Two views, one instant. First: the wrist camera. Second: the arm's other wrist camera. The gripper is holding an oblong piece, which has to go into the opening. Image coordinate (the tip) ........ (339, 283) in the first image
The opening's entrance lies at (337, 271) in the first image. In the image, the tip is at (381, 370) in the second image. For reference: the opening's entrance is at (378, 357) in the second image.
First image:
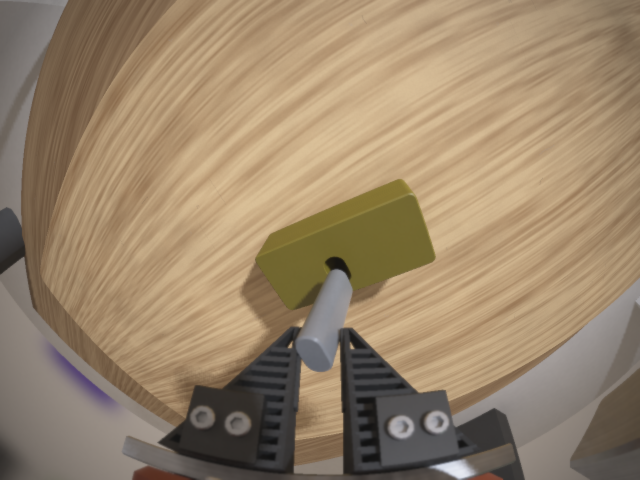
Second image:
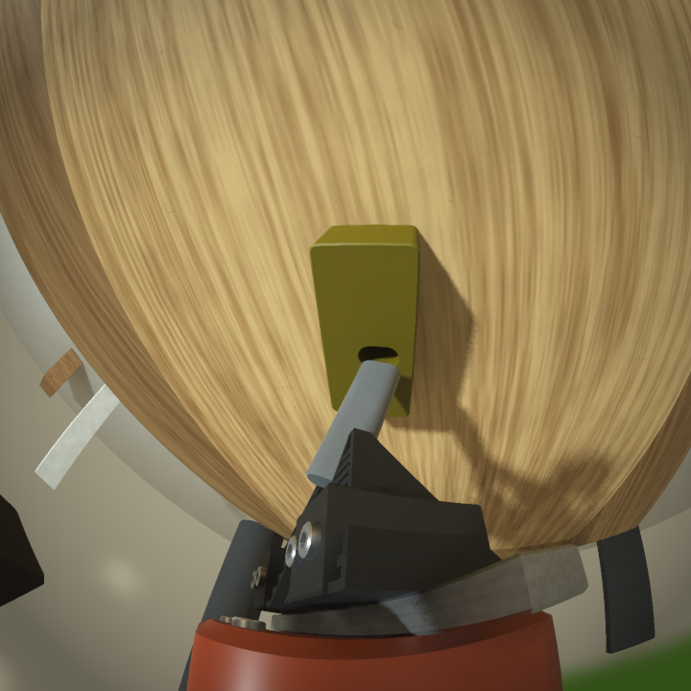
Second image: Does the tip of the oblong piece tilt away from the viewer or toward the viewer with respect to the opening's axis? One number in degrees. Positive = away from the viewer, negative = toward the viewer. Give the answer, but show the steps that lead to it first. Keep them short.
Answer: Tip at (381, 370)
30 mm back along its center line: (351, 437)
If it were straight, that would be at (368, 437)
The difference has a component of 4.9 px away from the viewer
At about 1.99 px/mm, that's 4.9 / 1.99 = 2.5 mm
Its back end leans asin(2.5 / 30) = 5° that way, so its tip points toward the viewer
Answer: -5

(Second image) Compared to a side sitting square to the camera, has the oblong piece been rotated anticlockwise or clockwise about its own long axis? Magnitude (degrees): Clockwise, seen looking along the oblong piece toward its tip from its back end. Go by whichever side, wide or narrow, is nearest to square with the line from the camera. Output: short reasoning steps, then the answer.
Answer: Across its tip, its midline runs from (363, 366) to (398, 373)
Square to the camera, that would run from (364, 363) to (397, 377)
So it's rolled about 17° anticlockwise
Answer: anticlockwise, 17 degrees

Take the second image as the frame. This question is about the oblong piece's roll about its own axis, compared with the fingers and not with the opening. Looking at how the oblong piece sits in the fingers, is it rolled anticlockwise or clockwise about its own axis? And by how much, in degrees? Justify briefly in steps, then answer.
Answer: Across its tip, its midline runs from (363, 366) to (398, 373)
Square in the fingers, that would run from (364, 361) to (396, 378)
So it's rolled about 26° anticlockwise
Answer: anticlockwise, 26 degrees

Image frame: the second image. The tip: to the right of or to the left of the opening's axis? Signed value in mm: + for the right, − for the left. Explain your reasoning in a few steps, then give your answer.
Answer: Tip at (381, 370), opening at (378, 357)
Gap along the axis ≈ 7.8 mm
Pushed straight in, it lands at (383, 356)
Its miss has a component of 4.7 px to the right
Scale that way ≈ 2.65 px/mm
Offset = 4.7 / 2.65 = 1.8 mm
Answer: 1.8

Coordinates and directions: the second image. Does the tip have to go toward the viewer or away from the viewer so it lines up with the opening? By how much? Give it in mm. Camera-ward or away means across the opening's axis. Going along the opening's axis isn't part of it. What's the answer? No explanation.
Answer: away, 0.9 mm

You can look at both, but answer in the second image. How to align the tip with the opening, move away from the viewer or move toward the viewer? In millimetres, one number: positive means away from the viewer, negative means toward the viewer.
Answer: 0.9

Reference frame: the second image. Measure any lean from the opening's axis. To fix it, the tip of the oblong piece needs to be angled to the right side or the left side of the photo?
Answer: It needs to be angled to the left side.

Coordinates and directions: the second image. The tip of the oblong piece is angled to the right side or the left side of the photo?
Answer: It is angled to the right side.
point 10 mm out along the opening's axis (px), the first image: (336, 284)
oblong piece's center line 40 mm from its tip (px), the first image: (318, 343)
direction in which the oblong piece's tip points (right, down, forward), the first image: [0.23, -0.31, 0.92]
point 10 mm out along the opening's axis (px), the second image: (374, 375)
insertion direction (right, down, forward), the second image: [0.20, -0.59, 0.79]
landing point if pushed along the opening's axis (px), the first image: (340, 273)

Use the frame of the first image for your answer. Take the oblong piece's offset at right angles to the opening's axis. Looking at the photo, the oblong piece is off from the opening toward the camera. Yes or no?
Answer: No
